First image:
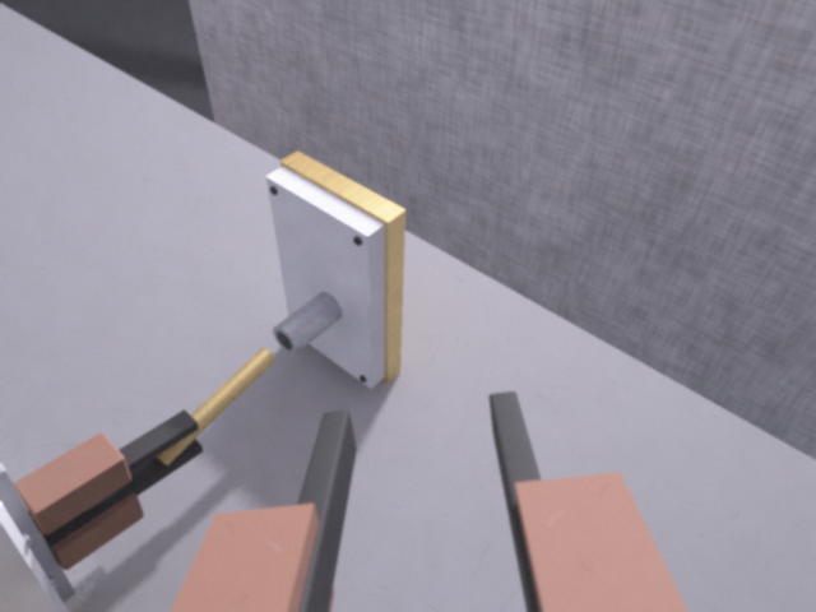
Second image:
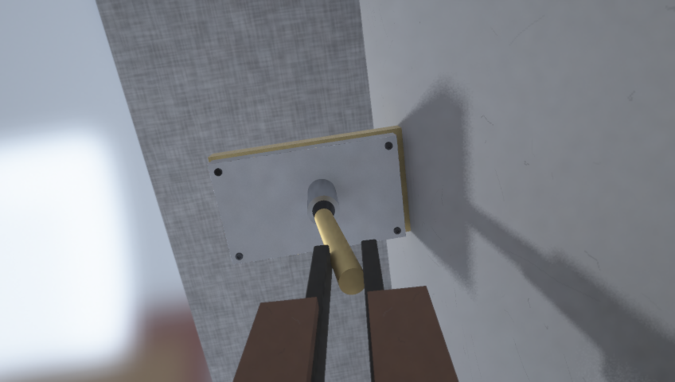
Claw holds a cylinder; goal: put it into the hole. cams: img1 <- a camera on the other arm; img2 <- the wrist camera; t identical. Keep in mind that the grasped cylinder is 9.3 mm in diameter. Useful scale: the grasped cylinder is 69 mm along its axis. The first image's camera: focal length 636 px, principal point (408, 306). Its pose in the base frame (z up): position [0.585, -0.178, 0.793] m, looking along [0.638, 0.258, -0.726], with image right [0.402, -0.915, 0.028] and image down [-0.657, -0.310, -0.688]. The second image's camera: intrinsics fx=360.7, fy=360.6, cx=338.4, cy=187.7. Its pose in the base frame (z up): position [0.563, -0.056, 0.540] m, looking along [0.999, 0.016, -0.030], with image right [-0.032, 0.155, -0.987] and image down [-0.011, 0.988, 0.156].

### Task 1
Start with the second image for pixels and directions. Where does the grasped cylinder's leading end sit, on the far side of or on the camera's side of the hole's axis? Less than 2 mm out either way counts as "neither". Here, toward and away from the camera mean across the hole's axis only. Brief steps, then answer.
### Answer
The second image: tip at (323, 217), hole at (323, 211)
The first image: tip at (268, 354), hole at (284, 340)
Let g be the gap along the axis, d the offset away from the second image's camera, and s the offset to the right in the second image
s ≈ -0.3 mm
In the second image it looks 3.2 mm out along the axis: 0.35 g + 0.94 d = 3.2
In the first image it looks 10.1 mm out along the axis: 0.93 g + 0.2 d + 0.32 s = 10.1
Solving: g = 11.1 mm, d = -0.7 mm
=> neither

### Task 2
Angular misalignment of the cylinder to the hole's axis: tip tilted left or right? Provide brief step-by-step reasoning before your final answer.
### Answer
Tip at (323, 217)
50 mm back along its center line: (342, 257)
If it were straight, that would be at (328, 266)
The difference has a component of 14.4 px right
At about 2.7 px/mm, that's 14.4 / 2.7 = 5.3 mm
Its tail end leans asin(5.3 / 50) = 6° that way, so its tip points left
=> Left

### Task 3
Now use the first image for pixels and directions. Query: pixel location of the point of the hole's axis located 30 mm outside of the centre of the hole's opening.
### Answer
(238, 376)

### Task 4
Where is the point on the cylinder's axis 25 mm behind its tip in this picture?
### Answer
(231, 389)

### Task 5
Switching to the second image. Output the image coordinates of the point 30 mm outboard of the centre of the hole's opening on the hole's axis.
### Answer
(325, 234)

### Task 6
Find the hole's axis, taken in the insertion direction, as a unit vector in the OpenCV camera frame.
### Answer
[-0.07, -0.29, 0.95]

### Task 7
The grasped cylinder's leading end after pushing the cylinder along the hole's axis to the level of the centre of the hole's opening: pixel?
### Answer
(323, 209)

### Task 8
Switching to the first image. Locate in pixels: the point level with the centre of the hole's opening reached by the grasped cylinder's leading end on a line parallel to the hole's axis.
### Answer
(285, 341)
